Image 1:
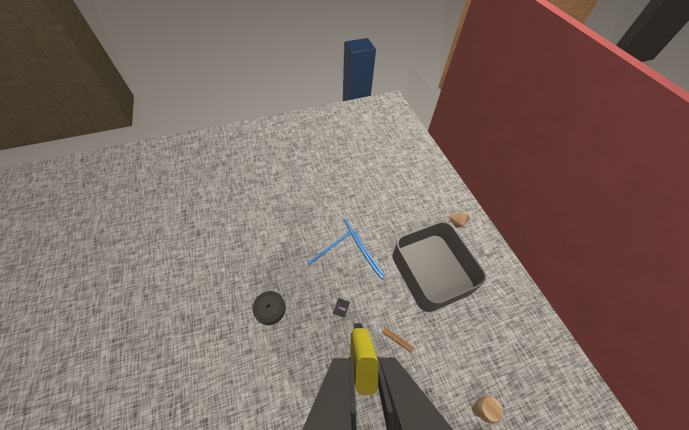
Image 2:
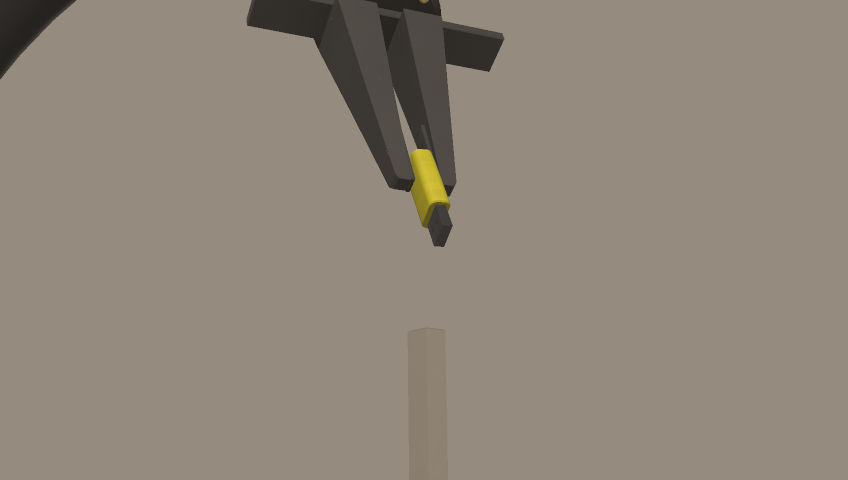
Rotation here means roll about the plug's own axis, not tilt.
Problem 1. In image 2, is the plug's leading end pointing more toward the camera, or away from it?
toward
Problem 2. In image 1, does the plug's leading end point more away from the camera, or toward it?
away
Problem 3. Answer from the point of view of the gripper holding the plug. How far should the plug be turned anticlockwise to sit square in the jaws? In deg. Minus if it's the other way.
3
